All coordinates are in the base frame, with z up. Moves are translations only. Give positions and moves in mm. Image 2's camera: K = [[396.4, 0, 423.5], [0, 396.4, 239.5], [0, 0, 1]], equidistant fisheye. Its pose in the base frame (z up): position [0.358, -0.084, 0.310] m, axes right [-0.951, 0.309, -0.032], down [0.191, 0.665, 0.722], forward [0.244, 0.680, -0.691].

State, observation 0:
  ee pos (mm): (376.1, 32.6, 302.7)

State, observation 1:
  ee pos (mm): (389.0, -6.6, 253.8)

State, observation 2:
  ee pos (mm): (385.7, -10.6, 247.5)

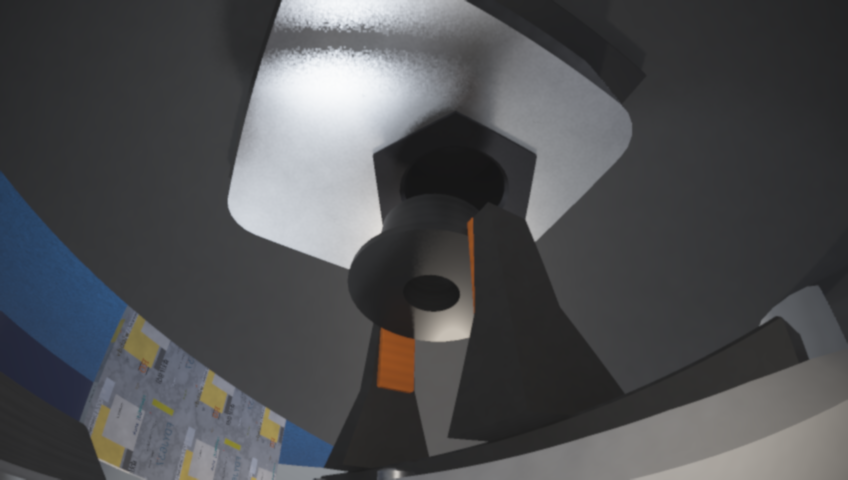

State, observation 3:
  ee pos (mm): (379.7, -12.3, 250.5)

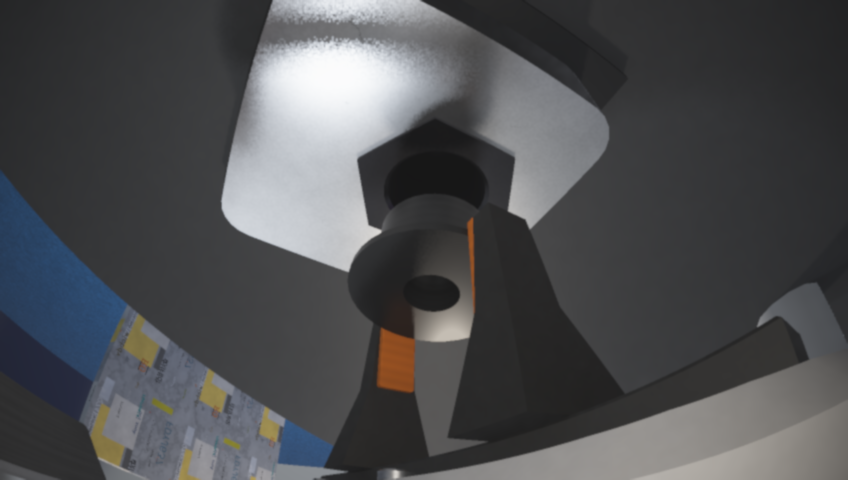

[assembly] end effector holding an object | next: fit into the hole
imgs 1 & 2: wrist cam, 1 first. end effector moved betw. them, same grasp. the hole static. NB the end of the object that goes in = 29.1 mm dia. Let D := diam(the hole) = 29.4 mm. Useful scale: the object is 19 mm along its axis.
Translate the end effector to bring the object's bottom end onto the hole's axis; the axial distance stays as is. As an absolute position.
(379.7, -12.3, 250.5)
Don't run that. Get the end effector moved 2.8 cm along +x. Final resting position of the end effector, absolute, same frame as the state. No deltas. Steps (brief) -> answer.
Now at (379.7, -12.3, 250.5)
Move by (28.0, 0.0, 0.0)
x: 379.7 + 28.0 = 407.7
y: -12.3 + 0.0 = -12.3
z: 250.5 + 0.0 = 250.5
=> (407.7, -12.3, 250.5)
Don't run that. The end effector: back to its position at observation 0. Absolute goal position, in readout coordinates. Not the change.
(376.1, 32.6, 302.7)
